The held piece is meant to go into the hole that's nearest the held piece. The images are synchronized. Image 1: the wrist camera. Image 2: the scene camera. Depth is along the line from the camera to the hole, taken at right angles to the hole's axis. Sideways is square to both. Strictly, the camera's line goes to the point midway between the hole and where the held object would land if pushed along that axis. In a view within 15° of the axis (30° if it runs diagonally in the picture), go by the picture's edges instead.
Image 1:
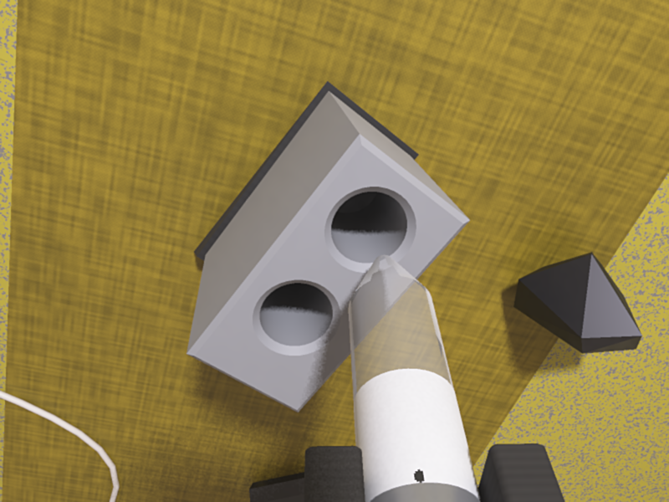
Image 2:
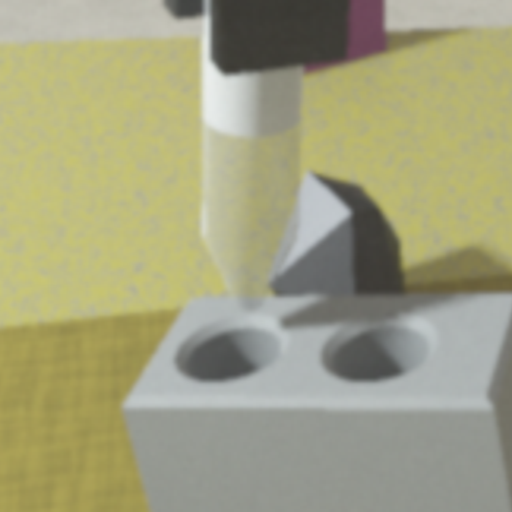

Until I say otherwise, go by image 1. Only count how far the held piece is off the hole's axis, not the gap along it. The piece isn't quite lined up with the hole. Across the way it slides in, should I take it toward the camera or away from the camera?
toward
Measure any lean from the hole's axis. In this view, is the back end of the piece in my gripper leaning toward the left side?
Yes
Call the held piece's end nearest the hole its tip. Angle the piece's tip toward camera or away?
away
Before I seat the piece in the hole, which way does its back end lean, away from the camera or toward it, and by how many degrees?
Away from the camera, by 8 degrees.
